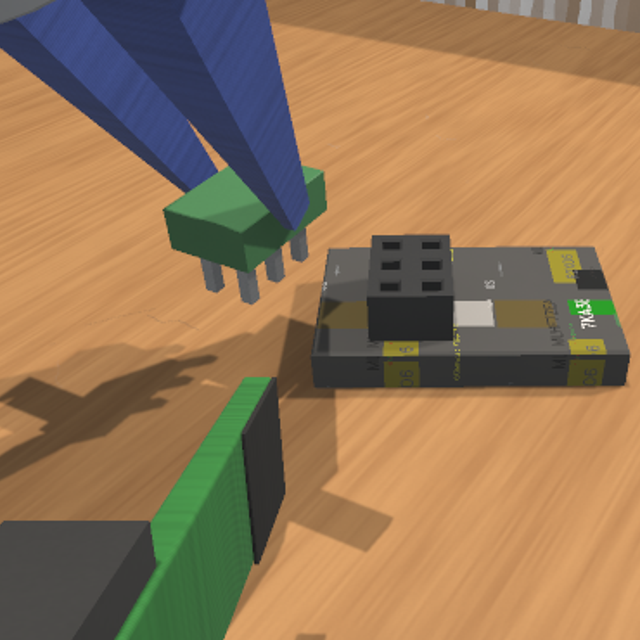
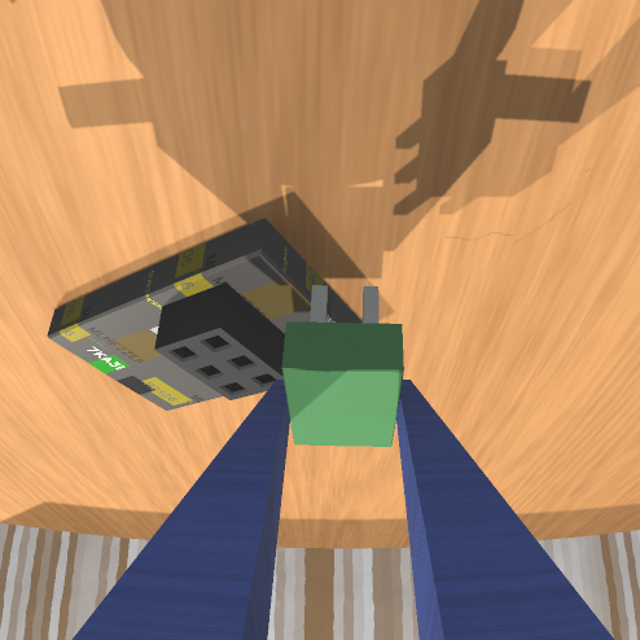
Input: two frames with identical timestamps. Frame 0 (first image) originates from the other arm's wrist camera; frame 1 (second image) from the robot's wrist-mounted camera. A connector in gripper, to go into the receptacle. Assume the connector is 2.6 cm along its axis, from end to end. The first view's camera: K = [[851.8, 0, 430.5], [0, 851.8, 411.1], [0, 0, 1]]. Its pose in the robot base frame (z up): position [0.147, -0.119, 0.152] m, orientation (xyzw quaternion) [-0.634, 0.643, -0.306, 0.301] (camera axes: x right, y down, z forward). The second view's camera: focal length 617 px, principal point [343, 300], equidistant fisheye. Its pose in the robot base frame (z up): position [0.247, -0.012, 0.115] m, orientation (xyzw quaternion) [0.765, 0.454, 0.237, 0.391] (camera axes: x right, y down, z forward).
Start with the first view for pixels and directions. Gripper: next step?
Tilt the connector's rear end 3.2° farther from the camera, pivoting on its leading end. Roll it 28.4° counterclockwise, as seen from its rear end. Shift the connector 43.7 mm right and 1.7 mm farther from the camera. Then slide it straight in.
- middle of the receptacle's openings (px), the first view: [410, 263]
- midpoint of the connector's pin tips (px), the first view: [258, 272]
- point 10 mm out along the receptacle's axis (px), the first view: [410, 232]
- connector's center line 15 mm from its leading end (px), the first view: [251, 226]
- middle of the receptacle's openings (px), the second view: [225, 367]
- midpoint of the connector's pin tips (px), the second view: [345, 320]
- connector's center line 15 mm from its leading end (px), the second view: [343, 371]
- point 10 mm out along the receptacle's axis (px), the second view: [222, 398]
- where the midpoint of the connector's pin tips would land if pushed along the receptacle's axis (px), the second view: [345, 317]
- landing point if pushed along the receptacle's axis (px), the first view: [259, 276]
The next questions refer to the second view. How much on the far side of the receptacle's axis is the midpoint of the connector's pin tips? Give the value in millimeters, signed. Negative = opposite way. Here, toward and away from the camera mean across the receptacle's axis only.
-30.1
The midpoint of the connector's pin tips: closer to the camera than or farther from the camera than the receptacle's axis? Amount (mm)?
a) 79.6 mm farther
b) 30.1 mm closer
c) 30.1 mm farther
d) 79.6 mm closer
b
